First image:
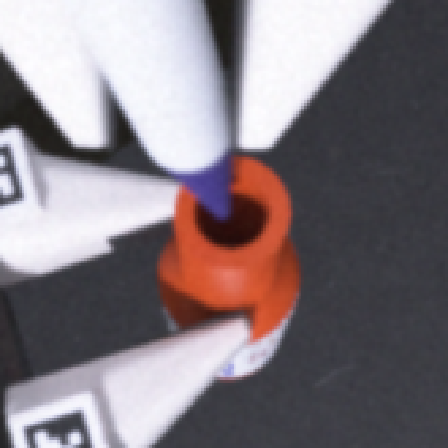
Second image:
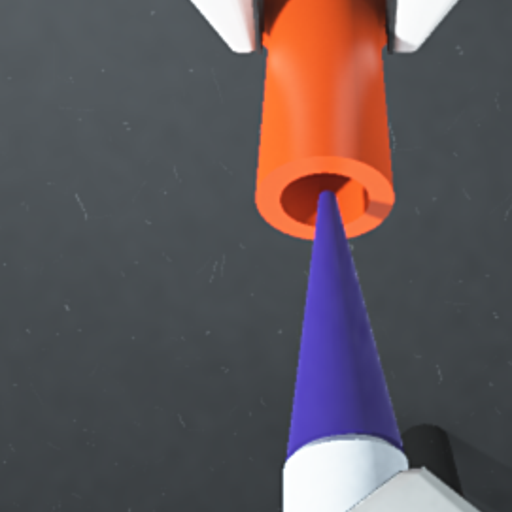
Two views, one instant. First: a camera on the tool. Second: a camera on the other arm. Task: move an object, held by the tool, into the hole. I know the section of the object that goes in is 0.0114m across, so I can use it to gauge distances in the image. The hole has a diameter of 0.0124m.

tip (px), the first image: (222, 212)
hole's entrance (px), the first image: (231, 212)
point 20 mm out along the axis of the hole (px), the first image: (233, 171)
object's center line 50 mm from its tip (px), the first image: (168, 80)
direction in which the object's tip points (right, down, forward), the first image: [0.18, 0.16, 0.97]
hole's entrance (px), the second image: (324, 201)
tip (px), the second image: (327, 196)
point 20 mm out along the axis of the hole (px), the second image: (324, 335)
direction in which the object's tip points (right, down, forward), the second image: [-0.05, -0.68, 0.73]
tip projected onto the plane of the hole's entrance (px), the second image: (327, 195)
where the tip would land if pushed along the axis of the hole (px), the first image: (222, 212)
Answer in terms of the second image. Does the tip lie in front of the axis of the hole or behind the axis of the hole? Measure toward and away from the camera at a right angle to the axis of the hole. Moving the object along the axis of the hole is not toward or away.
in front
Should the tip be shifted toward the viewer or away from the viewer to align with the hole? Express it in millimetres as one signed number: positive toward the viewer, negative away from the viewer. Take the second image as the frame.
-1
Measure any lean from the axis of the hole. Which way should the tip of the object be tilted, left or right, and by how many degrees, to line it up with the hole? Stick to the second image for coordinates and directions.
Right, 3 degrees
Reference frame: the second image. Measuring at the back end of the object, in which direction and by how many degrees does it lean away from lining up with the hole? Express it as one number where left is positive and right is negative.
-3°
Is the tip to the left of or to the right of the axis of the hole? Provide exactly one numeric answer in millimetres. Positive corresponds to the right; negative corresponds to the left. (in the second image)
0
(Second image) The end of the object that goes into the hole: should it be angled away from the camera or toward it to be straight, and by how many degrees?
Toward the camera, 7°
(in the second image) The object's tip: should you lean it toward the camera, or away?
toward
